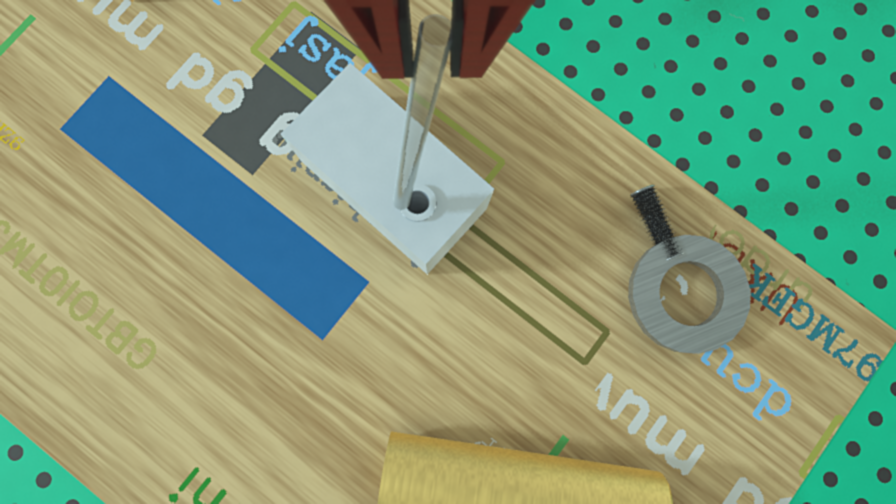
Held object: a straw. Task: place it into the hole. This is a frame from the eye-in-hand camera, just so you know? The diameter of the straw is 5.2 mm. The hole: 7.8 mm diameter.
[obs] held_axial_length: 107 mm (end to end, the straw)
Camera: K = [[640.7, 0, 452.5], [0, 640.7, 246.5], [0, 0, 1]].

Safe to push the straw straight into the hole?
No. Tilt the straw's top 5.9° to the left, pivoting on its bottom. Shift the straw 5 mm to the right and 1 mm toward the top of the picture. Then slide it straight in.
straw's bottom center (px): [401, 201]
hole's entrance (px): [417, 202]
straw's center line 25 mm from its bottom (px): [405, 180]
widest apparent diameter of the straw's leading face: 17 px
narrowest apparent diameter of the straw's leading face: 16 px
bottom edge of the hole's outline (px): [417, 214]
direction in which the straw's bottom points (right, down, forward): [-0.13, 0.16, 0.98]
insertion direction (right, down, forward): [-0.02, 0.14, 0.99]
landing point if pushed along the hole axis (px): [402, 205]
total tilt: 6.0°
